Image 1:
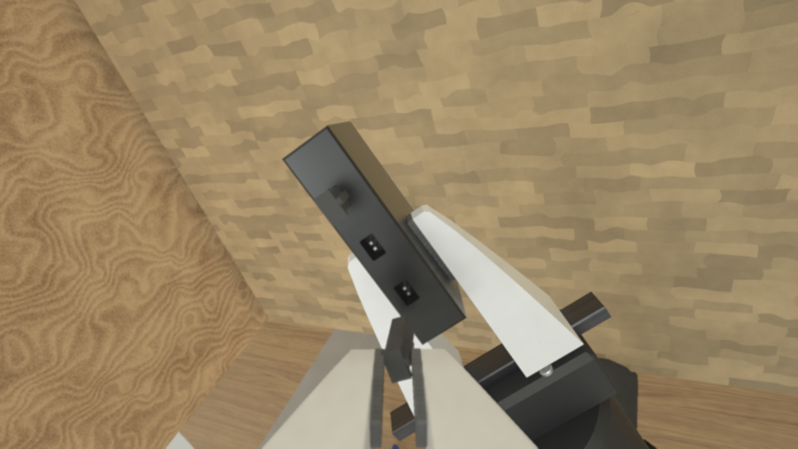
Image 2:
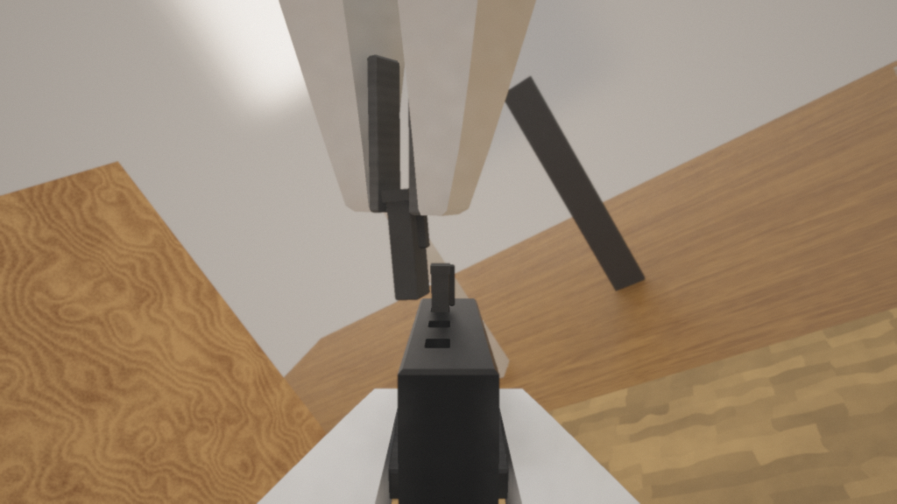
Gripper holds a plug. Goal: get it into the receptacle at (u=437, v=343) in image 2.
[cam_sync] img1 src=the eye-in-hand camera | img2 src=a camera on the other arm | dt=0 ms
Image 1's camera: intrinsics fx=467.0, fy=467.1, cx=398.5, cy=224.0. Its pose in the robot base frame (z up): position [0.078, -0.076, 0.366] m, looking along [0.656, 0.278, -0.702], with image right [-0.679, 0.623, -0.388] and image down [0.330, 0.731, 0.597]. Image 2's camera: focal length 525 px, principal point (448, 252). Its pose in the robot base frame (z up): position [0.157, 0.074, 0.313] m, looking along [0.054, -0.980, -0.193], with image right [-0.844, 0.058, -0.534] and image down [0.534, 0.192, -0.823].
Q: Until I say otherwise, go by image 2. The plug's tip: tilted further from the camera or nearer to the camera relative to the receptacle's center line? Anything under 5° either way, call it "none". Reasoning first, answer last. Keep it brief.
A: If it were straight, the plug would be seen about 81° from end-on
It's seen about 81° from end-on
Its rear end leans 81 - 81 = 0°
Answer: none
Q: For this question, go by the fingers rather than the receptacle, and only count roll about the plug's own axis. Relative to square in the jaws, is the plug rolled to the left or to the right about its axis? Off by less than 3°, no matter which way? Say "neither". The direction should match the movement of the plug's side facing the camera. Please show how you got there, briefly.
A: Across its tip, its midline runs from (401, 297) to (424, 296)
Square in the fingers, that would run from (403, 296) to (422, 297)
So it's rolled about 19° to the right
Answer: right
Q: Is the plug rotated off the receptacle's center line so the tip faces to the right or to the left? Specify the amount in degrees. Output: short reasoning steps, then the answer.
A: Tip at (413, 297)
10 mm back along its center line: (408, 242)
If it were straight, that would be at (412, 241)
The difference has a component of 4.6 px to the left
At about 5.59 px/mm, that's 4.6 / 5.59 = 0.8 mm
Its rear end leans asin(0.8 / 10) = 5° that way, so its tip points to the right
Answer: 5° right
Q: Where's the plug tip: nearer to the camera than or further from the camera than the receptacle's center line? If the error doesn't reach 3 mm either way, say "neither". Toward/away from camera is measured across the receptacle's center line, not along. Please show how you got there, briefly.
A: Image 2: tip at (413, 297), receptacle at (437, 343)
Image 1: tip at (403, 327), receptacle at (406, 292)
Let g be the gap along the axis, d the offset away from image 2's camera, and s the offset to the right in image 2
s ≈ -4.5 mm
In image 2 it looks 8.2 mm out along the axis: 0.97 g + 0.25 d + 0.01 s = 8.2
In image 1 it looks 9.5 mm out along the axis: 0.38 g - 0.71 d - 0.59 s = 9.5
Solving: g = 9.7 mm, d = -4.5 mm
Answer: nearer
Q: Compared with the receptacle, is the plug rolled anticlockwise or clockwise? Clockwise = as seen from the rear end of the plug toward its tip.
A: clockwise
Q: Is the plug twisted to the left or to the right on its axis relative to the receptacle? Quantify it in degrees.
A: 16° left
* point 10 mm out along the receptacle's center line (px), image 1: (406, 306)
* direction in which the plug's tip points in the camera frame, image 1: [0.10, -0.28, 0.95]
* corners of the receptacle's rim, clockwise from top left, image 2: (425, 338), (450, 338), (450, 348), (424, 348)
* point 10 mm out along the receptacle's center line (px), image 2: (437, 291)
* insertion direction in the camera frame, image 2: [0.00, 1.00, 0.08]
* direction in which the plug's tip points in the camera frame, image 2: [0.08, 0.99, 0.08]
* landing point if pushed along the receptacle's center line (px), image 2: (413, 349)
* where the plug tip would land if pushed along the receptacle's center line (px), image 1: (403, 312)
